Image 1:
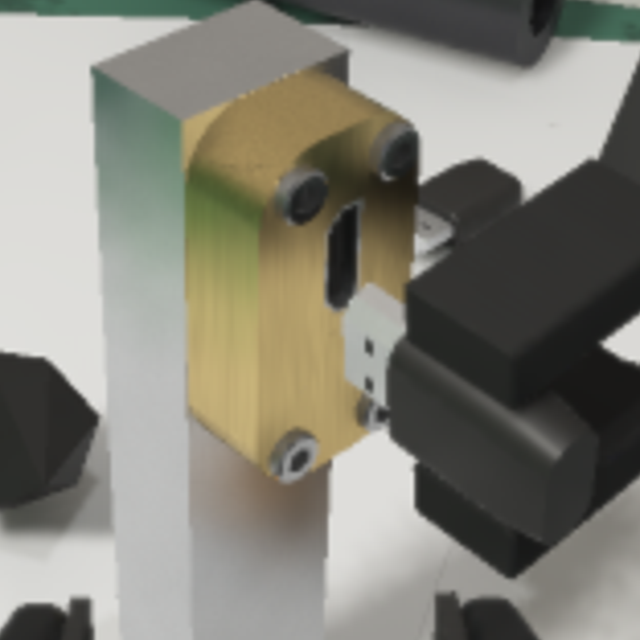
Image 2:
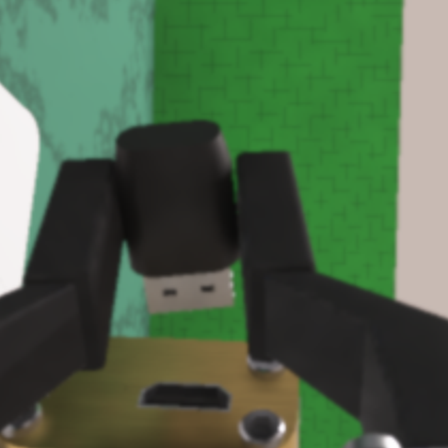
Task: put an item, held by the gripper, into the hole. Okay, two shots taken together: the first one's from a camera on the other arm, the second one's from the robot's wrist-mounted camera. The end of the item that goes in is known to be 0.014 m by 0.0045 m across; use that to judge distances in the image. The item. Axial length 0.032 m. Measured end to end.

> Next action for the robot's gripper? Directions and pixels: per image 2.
Swing the item's rear end 3.3 degrees right, pivoting on its leading end. Twist it 8.0 degrees clockwise, as seen from its rear end. Shift the item 2.1 mm left and 9.0 mm closer to the camera. Then guide it straight in.
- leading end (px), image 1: [356, 336]
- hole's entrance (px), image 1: [342, 260]
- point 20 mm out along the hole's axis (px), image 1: [464, 339]
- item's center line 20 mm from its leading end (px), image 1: [487, 430]
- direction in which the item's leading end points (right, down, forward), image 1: [-0.68, -0.54, 0.49]
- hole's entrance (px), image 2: [186, 396]
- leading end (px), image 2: [191, 301]
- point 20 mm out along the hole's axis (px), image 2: [178, 300]
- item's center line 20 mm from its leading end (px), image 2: [177, 201]
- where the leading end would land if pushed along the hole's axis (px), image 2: [195, 356]
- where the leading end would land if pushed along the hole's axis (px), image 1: [284, 288]
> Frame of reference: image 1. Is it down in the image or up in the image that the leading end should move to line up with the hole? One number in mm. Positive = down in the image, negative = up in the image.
-6.5
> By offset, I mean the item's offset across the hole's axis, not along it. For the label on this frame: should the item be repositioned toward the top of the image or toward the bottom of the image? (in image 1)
Top
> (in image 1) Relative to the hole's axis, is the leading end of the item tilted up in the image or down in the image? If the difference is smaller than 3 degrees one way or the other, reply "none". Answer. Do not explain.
none
